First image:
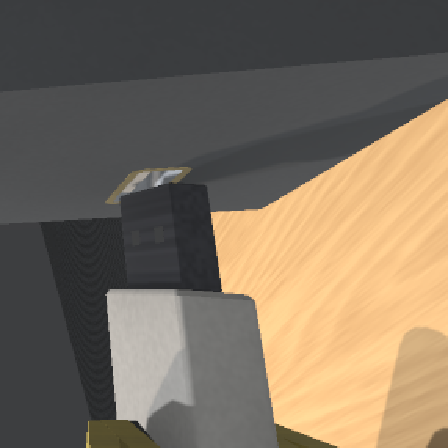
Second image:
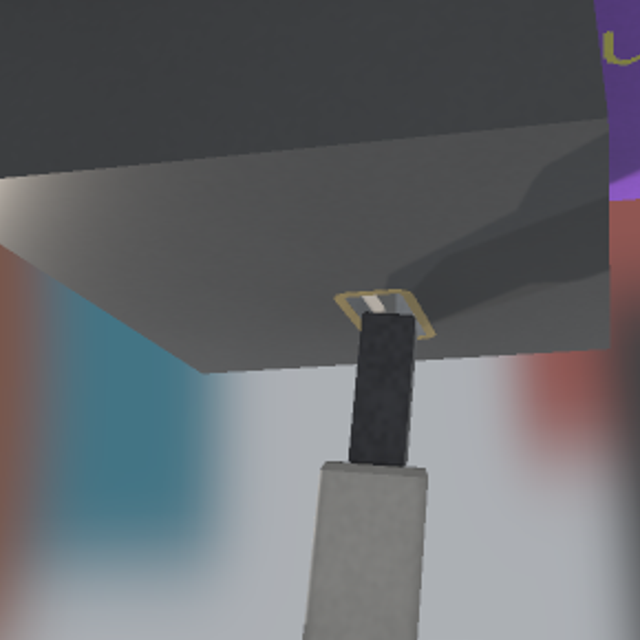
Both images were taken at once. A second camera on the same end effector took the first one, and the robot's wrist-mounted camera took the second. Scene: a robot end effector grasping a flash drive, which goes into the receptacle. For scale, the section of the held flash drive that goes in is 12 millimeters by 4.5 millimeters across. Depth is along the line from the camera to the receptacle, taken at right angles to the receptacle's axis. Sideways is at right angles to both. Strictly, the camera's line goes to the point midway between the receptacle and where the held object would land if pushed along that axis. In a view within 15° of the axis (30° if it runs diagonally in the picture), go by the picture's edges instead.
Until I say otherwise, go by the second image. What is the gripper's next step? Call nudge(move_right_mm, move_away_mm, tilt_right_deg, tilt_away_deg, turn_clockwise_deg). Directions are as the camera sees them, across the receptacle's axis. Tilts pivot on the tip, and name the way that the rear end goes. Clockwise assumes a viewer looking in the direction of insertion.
nudge(-0.3, 2.2, 4, -10, -11)

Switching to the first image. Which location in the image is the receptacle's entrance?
[145, 186]

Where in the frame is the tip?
[160, 190]

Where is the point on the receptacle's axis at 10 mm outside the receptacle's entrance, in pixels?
[168, 266]

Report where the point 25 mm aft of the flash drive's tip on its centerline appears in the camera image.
[186, 413]

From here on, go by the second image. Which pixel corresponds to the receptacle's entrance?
[387, 317]

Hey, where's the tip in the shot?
[391, 323]

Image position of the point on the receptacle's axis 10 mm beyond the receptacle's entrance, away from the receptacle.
[386, 428]

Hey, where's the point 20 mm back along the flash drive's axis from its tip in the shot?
[371, 567]

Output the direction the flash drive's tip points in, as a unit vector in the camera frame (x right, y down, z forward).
[0.07, -0.94, 0.32]

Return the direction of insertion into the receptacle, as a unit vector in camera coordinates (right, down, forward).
[-0.01, -0.88, 0.48]

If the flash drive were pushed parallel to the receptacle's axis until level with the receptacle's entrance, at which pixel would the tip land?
[391, 309]

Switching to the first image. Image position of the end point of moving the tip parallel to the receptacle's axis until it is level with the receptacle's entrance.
[157, 181]

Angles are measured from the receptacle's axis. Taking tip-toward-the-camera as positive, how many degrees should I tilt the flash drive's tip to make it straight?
-6 degrees

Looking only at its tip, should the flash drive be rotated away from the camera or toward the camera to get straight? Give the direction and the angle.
Away from the camera, 6°
